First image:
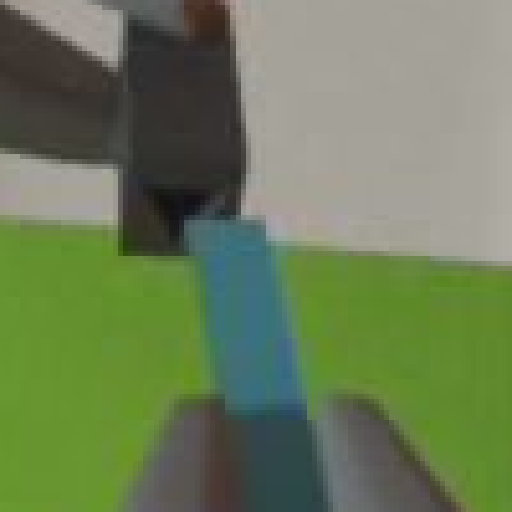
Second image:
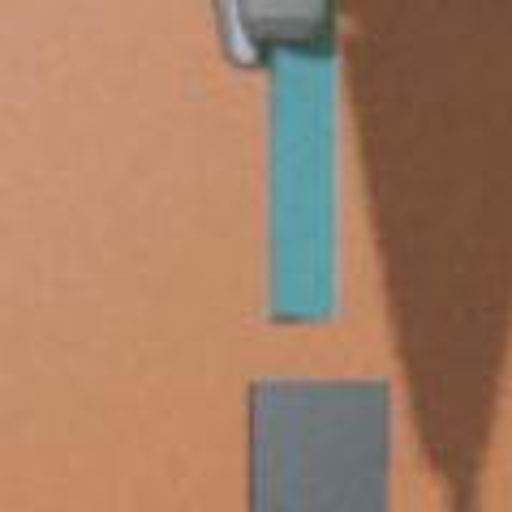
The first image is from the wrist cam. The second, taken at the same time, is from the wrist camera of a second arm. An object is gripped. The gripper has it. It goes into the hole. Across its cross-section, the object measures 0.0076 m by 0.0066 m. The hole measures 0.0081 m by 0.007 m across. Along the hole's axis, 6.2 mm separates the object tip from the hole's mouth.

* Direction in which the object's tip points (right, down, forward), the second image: [0.00, 1.00, -0.02]
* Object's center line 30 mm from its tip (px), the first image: (265, 461)
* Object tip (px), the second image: (293, 321)
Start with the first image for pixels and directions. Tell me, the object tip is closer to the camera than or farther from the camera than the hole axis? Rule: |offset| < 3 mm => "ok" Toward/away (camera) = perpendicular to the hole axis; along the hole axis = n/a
ok
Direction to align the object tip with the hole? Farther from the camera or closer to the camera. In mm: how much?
Farther, 1.3 mm
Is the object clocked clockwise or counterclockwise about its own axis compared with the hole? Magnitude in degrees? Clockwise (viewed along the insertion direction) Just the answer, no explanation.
Counterclockwise, 5 degrees
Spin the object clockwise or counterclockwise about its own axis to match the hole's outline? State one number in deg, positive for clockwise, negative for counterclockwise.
+5
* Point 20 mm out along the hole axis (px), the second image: (316, 178)
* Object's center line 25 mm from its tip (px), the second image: (293, 75)
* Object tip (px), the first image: (222, 235)
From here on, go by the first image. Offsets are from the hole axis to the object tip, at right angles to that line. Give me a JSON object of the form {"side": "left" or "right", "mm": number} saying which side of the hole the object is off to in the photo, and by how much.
{"side": "right", "mm": 3.8}
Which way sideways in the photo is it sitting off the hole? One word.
right
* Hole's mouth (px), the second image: (316, 382)
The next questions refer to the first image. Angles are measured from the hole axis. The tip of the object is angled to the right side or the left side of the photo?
It is angled to the left side.
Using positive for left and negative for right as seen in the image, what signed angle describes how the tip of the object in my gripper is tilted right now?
3°
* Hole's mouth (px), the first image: (182, 209)
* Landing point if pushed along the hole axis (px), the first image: (219, 196)
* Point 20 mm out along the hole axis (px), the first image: (191, 343)
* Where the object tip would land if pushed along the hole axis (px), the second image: (293, 382)
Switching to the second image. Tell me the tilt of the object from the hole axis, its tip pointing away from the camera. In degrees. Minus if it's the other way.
-4
